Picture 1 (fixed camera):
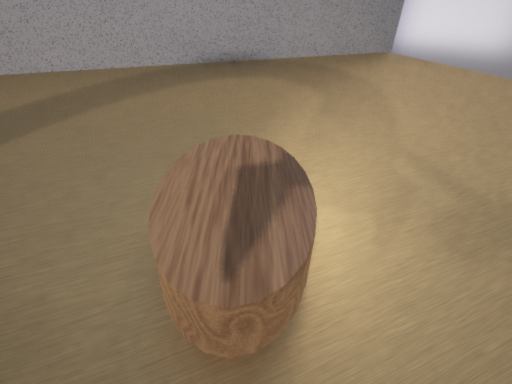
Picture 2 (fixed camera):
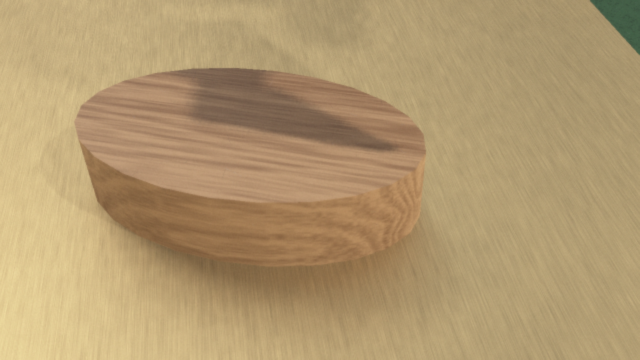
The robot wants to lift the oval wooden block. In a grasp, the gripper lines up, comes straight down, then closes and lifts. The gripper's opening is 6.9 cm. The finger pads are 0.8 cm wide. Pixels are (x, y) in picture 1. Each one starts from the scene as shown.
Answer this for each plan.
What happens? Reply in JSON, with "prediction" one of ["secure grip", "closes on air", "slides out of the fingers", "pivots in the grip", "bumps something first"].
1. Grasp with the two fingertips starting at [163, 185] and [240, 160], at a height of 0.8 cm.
{"prediction": "slides out of the fingers"}
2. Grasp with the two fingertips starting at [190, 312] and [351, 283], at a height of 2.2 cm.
{"prediction": "bumps something first"}
